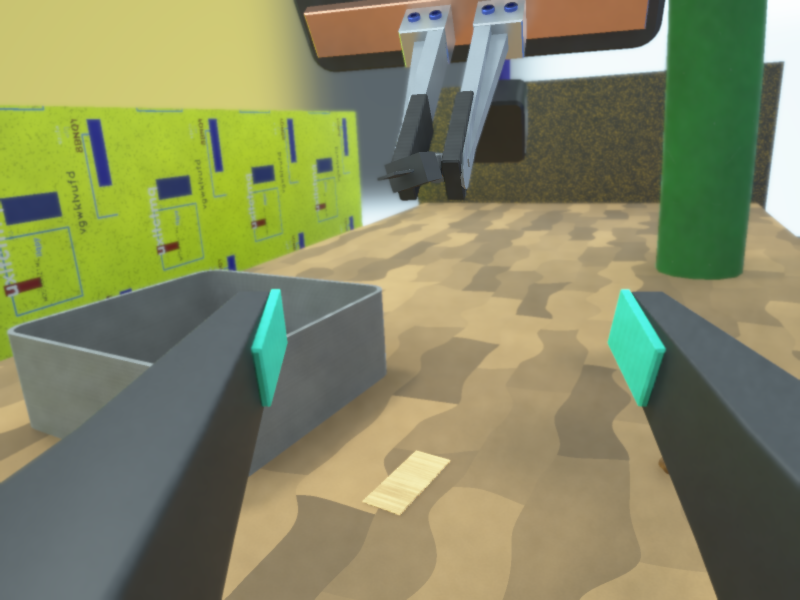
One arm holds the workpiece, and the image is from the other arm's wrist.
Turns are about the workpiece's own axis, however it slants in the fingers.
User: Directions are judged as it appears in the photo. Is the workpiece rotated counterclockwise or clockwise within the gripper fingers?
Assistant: counterclockwise
